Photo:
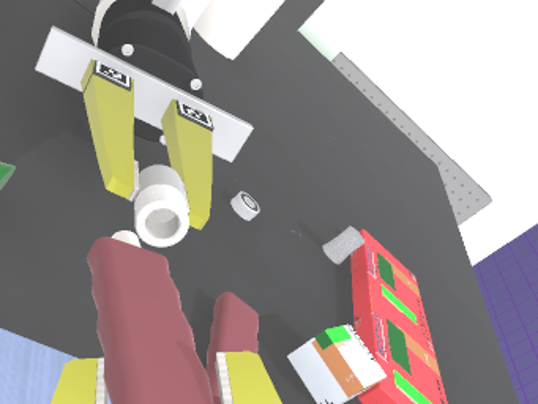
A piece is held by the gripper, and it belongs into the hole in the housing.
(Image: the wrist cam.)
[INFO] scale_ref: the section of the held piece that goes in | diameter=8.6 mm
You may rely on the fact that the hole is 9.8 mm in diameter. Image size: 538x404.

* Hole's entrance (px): (162, 225)
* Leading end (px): (123, 242)
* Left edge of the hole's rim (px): (144, 226)
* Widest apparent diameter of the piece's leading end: 29 px
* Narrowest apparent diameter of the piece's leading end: 24 px
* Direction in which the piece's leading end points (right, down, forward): [-0.16, -0.52, 0.84]
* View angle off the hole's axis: 31°
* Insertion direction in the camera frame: [-0.02, -0.53, 0.85]
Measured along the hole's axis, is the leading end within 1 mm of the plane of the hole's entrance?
Yes
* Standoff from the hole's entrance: 1 mm
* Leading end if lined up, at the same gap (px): (162, 226)
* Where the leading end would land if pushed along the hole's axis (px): (123, 241)
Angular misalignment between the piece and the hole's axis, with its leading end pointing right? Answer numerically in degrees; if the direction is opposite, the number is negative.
-8
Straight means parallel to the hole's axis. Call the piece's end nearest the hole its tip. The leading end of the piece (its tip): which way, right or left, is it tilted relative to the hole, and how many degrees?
Left, 8°
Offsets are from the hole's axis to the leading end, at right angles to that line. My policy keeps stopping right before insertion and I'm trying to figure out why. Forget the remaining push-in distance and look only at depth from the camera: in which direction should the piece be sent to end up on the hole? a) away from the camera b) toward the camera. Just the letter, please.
b
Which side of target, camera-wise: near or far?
Far.
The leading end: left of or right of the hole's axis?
Left
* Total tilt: 8°
